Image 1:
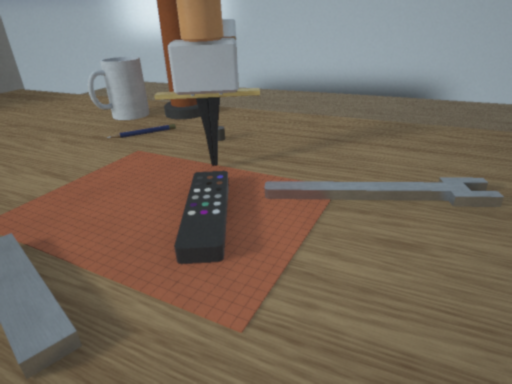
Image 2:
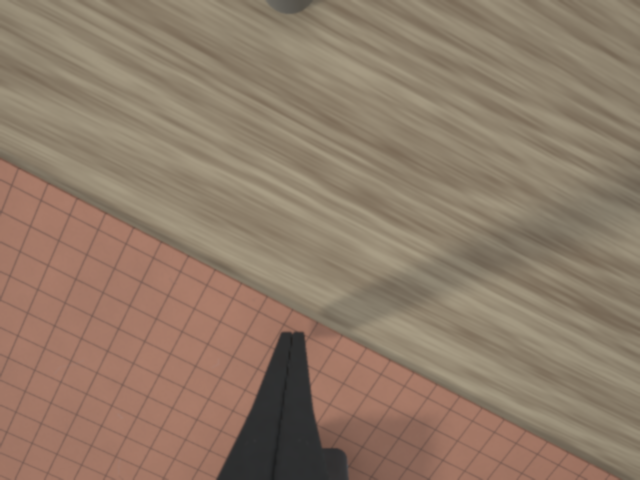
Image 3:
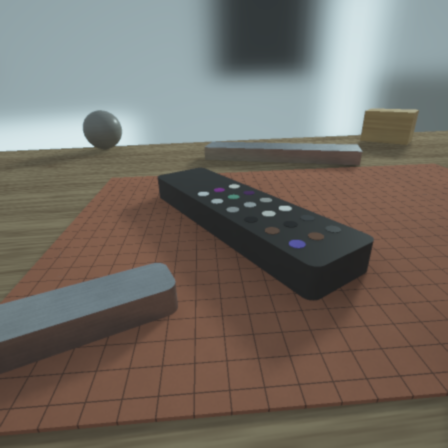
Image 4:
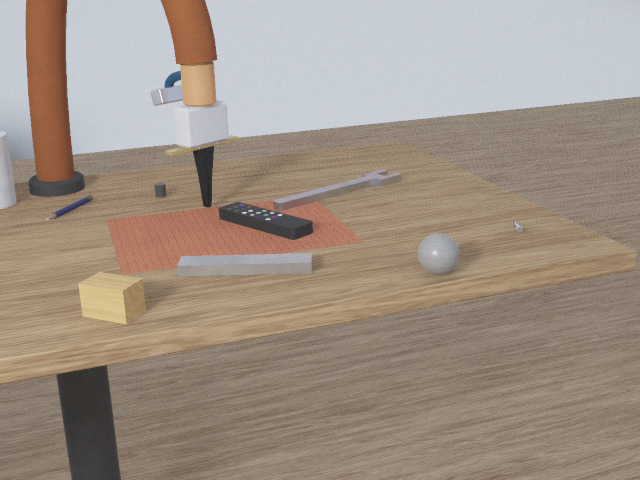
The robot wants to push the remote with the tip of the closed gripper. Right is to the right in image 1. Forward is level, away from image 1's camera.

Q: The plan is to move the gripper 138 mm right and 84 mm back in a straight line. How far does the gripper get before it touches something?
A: About 135 mm
